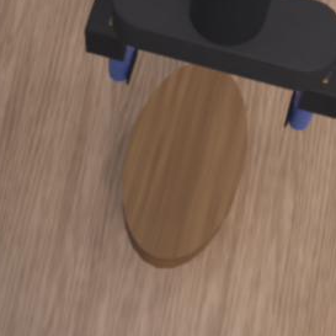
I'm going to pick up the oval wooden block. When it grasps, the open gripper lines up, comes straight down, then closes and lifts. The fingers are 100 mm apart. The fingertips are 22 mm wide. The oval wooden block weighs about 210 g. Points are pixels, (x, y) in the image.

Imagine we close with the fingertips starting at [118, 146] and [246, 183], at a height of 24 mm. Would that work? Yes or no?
Yes
